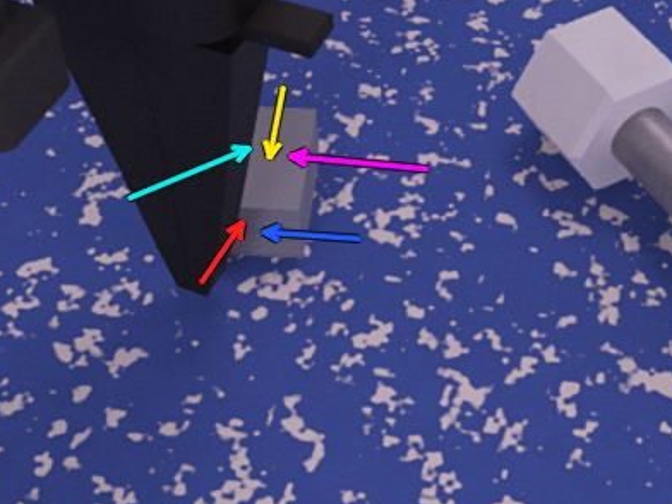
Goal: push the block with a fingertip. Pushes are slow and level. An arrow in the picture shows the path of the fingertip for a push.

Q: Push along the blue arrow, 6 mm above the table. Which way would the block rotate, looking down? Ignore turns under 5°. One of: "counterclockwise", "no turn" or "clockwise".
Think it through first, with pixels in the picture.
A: The push goes from [358, 238] to [264, 232].
In the picture, it goes mostly left.
The center of mass is at [263, 180]. Projected to the push's height, it's at [264, 192].
The push's line passes below the center of mass.
Pushing left, below the center of mass, turns it clockwise.
Answer: clockwise
